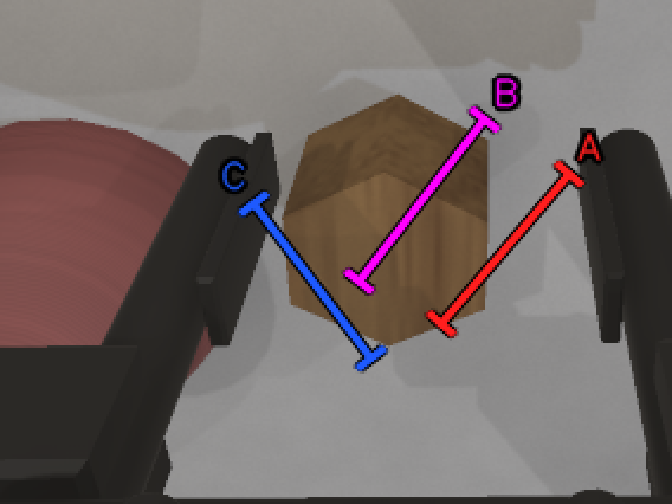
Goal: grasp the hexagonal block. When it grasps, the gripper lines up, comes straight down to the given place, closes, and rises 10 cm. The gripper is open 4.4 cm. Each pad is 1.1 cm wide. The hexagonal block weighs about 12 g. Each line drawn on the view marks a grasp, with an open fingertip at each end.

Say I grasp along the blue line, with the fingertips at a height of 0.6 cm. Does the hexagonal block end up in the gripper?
No.
